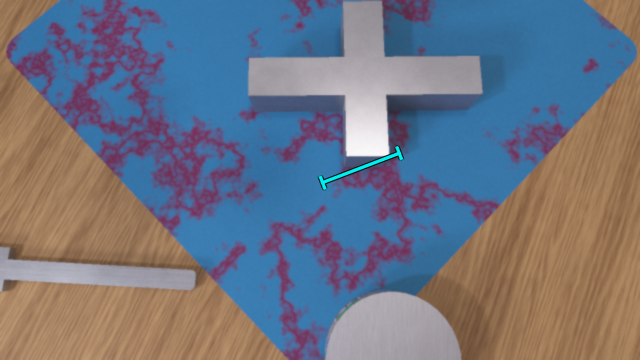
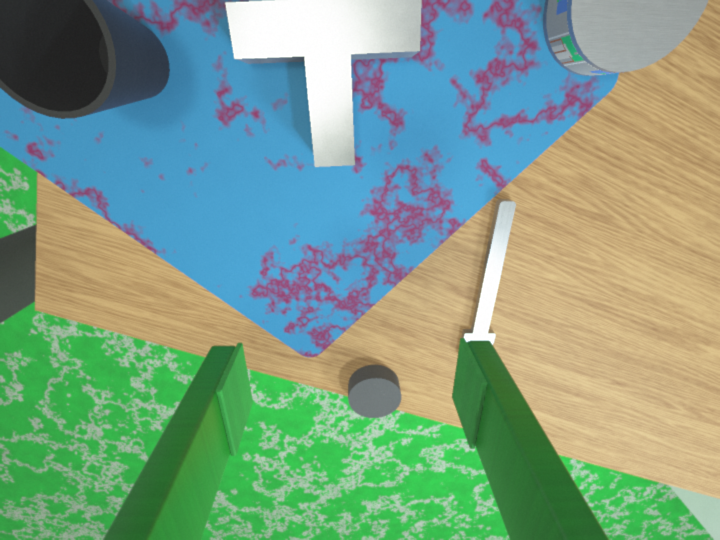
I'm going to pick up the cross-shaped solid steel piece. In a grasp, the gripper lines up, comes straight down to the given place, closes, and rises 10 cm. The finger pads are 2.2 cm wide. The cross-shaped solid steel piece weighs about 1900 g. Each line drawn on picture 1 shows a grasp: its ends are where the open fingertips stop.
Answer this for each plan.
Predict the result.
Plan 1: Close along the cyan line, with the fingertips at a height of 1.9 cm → It slips out as the fingers close.
